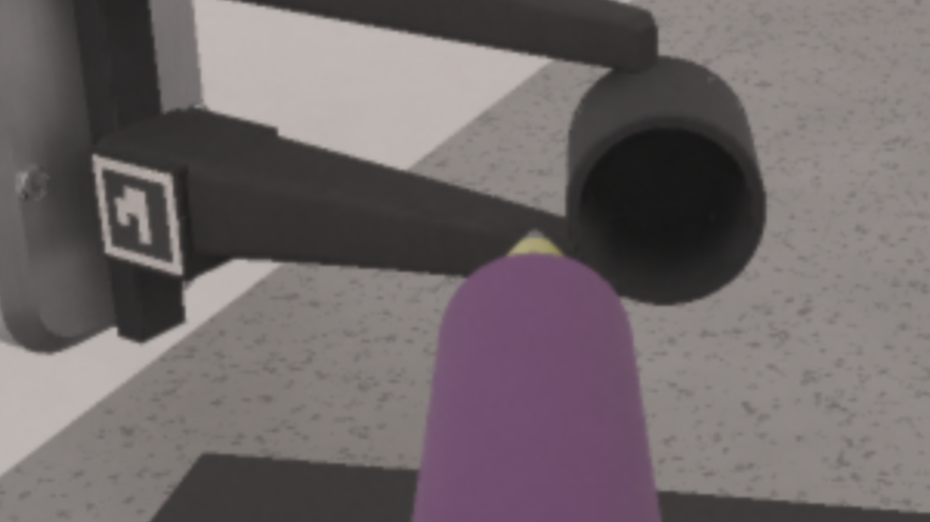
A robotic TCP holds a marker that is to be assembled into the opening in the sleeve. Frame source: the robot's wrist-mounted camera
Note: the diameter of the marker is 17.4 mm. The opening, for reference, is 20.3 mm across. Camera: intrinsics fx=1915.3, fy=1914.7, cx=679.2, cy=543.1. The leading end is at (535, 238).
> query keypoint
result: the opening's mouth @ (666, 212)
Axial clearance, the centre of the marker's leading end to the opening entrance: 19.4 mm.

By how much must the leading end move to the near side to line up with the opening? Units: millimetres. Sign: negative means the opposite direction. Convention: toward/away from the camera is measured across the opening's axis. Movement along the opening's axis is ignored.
-4
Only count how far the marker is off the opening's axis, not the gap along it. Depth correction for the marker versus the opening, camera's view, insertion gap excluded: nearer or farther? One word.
farther
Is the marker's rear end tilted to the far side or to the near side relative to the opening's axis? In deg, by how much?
Near side, 5 deg
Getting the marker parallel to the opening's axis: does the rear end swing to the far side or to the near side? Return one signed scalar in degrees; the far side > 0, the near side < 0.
5
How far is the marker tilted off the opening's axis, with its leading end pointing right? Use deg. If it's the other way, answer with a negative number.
-2
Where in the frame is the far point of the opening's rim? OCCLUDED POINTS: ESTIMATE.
(666, 294)
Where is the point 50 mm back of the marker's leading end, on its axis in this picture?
(536, 401)
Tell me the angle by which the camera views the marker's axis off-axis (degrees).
15 deg
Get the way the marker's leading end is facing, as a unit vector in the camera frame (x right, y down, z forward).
[-0.07, -0.41, 0.91]
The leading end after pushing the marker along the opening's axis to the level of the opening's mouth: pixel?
(539, 179)
